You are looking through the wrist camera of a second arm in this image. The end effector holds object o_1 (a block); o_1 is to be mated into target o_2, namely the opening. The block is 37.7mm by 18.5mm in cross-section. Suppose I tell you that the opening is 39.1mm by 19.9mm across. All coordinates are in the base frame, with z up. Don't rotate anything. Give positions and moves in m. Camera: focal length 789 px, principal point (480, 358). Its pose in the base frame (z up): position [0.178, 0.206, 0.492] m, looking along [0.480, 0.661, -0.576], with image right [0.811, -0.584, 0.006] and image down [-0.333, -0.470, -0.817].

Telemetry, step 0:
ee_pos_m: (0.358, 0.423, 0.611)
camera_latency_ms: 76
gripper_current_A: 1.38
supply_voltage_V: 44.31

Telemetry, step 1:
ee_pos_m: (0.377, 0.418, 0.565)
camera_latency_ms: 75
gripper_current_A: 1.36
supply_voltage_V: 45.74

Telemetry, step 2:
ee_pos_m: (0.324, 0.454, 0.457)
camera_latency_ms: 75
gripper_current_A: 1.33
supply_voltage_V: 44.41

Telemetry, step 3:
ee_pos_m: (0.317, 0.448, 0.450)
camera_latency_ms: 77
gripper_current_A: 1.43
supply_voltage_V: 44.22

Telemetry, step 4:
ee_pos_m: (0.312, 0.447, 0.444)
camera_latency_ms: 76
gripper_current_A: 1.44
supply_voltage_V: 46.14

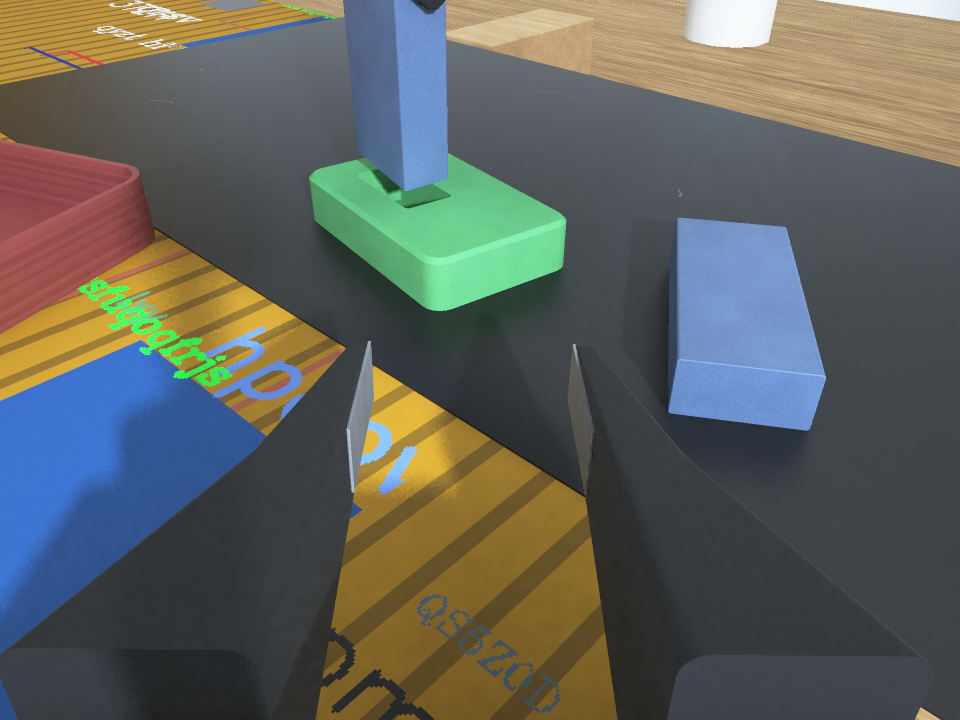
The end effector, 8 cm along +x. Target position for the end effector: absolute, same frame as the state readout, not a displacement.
(0.392, 0.447, 0.444)
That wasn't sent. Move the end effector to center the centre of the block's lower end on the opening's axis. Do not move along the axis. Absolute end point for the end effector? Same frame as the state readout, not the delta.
(0.312, 0.447, 0.444)
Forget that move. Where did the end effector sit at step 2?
(0.324, 0.454, 0.457)
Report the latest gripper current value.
1.44 A
